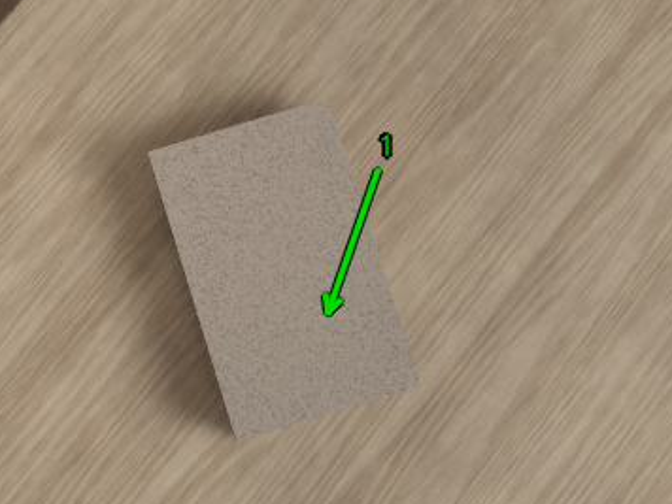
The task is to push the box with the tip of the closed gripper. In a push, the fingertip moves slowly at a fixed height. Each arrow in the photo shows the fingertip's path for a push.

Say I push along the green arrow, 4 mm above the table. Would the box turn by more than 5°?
Yes
